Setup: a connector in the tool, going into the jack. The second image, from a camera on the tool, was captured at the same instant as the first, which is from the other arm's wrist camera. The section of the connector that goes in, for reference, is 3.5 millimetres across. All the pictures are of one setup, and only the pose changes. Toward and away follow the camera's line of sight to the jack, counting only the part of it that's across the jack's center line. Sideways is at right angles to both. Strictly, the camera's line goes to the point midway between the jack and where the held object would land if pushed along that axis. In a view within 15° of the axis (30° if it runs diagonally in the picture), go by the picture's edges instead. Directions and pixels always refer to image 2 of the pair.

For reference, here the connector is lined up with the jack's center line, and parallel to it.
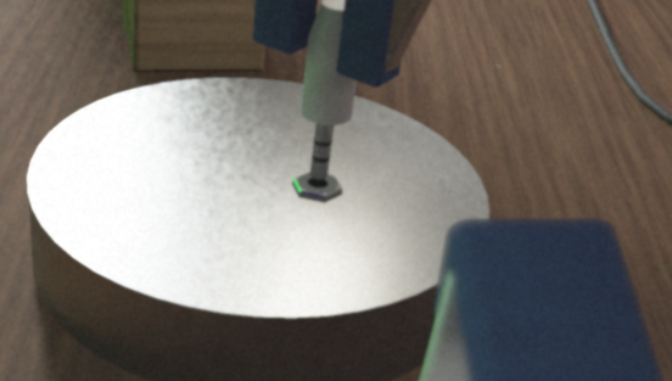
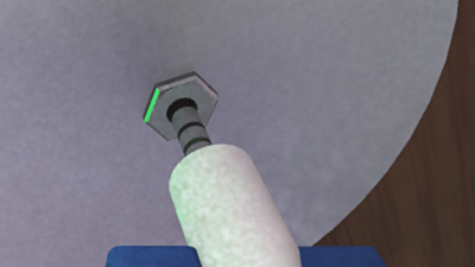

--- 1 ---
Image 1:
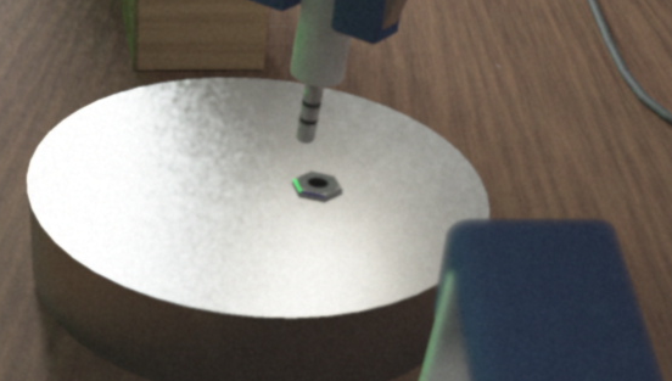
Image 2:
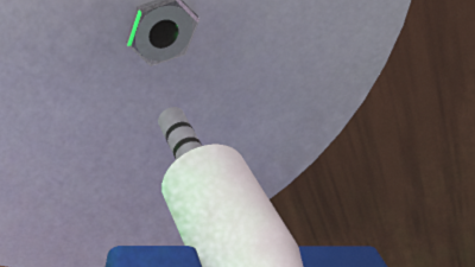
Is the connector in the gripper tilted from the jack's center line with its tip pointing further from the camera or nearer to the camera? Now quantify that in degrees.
2° nearer
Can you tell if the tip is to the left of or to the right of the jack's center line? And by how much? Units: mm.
3.4 mm left
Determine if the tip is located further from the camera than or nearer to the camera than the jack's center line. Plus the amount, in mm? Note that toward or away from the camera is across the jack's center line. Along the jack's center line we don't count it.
5.1 mm further
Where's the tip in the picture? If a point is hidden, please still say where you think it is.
[170, 116]
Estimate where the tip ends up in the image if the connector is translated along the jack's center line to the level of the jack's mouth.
[153, 74]

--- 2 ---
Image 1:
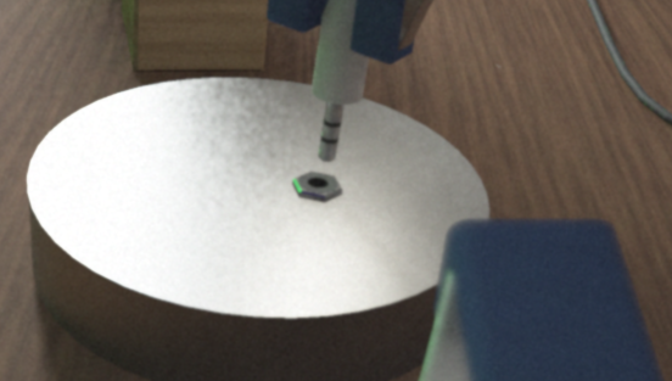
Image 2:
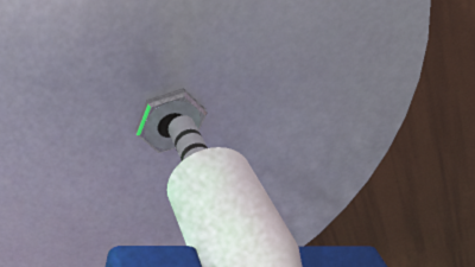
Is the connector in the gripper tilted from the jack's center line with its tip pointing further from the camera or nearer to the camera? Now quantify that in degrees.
3° further
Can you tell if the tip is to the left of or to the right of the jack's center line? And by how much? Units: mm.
1.0 mm right
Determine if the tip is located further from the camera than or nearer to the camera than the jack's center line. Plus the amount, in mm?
2.4 mm nearer
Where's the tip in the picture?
[180, 125]
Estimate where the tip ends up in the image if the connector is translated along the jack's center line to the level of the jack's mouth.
[173, 109]
